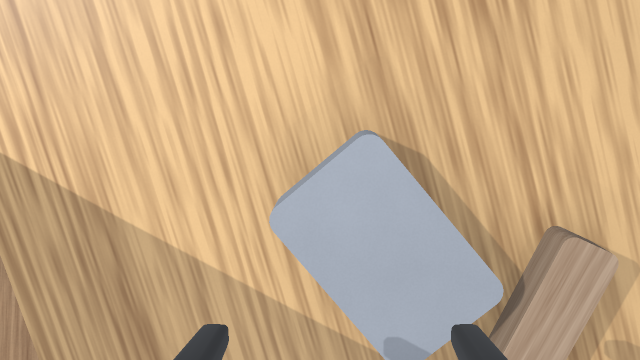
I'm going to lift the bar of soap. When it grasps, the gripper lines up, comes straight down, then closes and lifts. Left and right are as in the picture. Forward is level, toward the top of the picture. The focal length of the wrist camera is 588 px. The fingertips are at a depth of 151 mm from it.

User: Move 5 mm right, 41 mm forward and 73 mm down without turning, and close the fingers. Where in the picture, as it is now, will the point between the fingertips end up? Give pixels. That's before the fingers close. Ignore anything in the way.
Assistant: (352, 147)

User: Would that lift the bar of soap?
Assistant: No.

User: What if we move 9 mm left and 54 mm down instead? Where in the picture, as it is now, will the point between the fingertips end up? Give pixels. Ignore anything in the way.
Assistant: (313, 271)

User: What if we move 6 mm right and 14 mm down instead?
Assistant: (361, 314)
